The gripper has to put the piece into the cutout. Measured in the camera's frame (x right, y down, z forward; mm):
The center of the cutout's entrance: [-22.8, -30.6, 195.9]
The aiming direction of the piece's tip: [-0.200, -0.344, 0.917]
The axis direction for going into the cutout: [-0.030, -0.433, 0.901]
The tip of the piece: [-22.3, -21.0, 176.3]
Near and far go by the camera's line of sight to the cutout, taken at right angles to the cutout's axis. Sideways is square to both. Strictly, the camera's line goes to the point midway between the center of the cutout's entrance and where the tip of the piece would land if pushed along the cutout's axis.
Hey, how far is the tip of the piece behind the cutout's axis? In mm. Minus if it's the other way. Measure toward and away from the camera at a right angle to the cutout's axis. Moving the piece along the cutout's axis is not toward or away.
0
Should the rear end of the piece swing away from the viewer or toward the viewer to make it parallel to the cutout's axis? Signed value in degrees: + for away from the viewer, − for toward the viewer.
8
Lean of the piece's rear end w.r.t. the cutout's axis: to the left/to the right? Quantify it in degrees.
8° right
